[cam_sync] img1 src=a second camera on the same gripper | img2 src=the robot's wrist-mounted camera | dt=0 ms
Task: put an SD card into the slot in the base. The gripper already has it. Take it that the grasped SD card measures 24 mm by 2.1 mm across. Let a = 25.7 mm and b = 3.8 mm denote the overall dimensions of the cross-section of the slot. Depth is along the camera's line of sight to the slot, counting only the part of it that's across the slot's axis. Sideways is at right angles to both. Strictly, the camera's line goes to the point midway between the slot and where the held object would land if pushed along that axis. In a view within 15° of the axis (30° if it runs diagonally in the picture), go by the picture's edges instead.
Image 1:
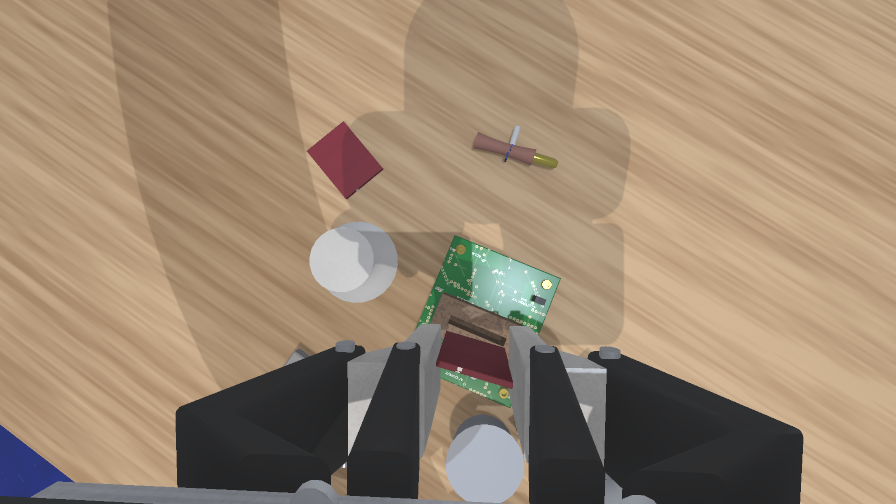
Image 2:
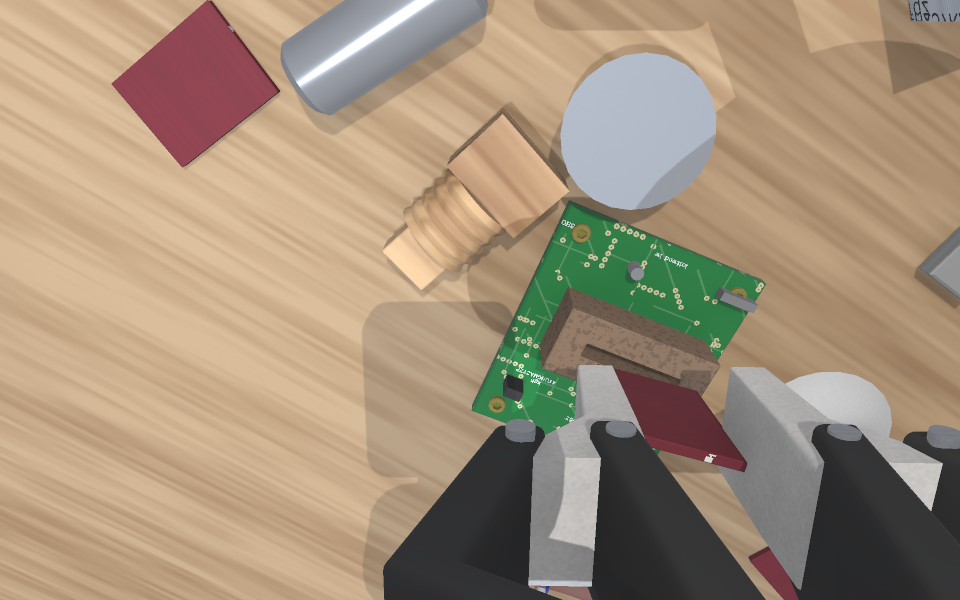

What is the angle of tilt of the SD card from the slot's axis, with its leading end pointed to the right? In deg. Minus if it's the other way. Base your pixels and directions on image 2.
-4
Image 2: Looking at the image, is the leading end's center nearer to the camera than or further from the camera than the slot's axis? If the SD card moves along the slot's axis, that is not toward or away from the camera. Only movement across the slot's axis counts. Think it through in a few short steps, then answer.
Leading end at (645, 381), slot at (631, 368)
Gap along the axis ≈ 10.6 mm
Pushed straight in, it lands at (637, 359)
Its miss has a component of 6.5 px nearer to the camera
Scale that way ≈ 3.56 px/mm
Offset = 6.5 / 3.56 = 1.8 mm
So: nearer
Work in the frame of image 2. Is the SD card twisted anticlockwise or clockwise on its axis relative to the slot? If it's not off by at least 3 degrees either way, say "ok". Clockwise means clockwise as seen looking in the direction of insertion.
anticlockwise
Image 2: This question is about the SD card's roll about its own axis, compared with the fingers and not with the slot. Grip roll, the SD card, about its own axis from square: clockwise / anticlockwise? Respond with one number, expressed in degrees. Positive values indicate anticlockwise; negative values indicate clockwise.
-15
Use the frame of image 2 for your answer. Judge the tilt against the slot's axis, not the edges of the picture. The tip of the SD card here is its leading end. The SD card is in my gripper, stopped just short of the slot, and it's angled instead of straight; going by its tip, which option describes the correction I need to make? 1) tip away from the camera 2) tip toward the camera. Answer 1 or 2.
2
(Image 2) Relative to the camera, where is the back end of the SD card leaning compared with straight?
Toward the camera
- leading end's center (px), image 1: (474, 341)
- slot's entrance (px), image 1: (477, 330)
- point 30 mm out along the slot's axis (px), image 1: (479, 345)
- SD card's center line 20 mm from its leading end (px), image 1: (474, 359)
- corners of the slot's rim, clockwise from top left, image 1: (451, 314), (506, 338), (503, 346), (447, 323)
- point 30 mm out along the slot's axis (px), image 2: (656, 439)
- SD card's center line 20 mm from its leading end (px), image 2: (668, 421)
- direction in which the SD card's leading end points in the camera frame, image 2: [0.02, -0.29, 0.96]
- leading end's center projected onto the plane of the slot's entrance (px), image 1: (474, 336)
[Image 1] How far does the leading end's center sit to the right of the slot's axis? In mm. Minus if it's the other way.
-1.3
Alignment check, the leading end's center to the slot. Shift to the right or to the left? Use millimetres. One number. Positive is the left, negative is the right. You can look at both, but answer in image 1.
-1.3
